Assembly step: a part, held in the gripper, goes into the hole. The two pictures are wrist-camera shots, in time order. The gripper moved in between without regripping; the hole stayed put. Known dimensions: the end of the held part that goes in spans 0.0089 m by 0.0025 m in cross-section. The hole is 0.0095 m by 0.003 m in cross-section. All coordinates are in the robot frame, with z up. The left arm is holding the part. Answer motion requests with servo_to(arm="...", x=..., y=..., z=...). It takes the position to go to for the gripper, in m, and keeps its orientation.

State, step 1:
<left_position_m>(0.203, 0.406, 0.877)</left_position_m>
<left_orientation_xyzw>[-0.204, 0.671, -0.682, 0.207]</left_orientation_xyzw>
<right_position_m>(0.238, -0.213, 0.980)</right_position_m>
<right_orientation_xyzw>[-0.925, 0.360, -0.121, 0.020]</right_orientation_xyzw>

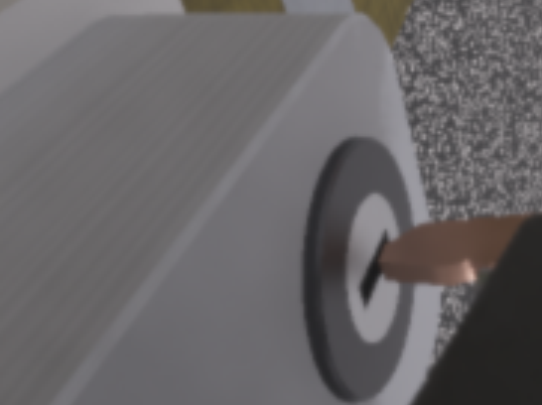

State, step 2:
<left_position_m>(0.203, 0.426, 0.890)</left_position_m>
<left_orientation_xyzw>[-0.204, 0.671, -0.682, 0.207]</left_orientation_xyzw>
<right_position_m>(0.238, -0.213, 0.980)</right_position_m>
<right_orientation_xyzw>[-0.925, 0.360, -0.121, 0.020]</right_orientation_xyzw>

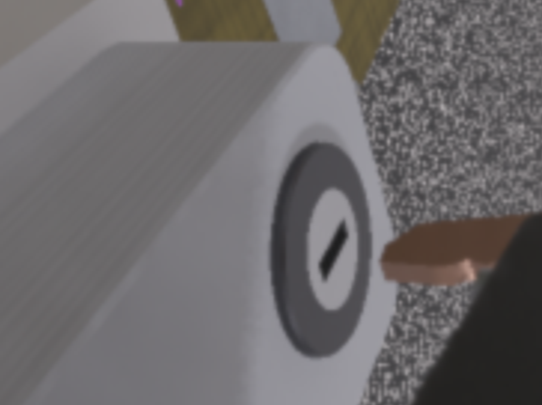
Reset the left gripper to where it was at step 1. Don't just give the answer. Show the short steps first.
Now at (0.203, 0.426, 0.890)
Move by (0.000, -0.020, -0.013)
x: 0.203 + 0.000 = 0.203
y: 0.426 - 0.020 = 0.406
z: 0.890 - 0.013 = 0.877
=> servo_to(arm="left", x=0.203, y=0.406, z=0.877)
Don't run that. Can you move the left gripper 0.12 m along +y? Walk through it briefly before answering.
Now at (0.203, 0.426, 0.890)
Move by (0.000, 0.120, 0.000)
x: 0.203 + 0.000 = 0.203
y: 0.426 + 0.120 = 0.546
z: 0.890 + 0.000 = 0.890
=> servo_to(arm="left", x=0.203, y=0.546, z=0.890)
